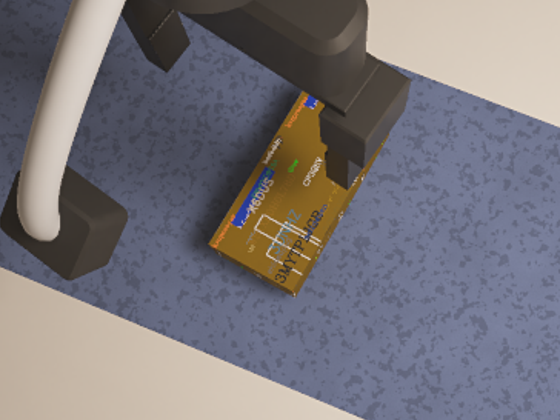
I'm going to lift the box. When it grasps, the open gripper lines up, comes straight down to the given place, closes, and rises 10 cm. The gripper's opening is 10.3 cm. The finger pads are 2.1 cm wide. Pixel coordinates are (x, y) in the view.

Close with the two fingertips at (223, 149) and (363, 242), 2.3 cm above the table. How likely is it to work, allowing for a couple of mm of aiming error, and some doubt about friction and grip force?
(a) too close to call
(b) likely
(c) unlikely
b
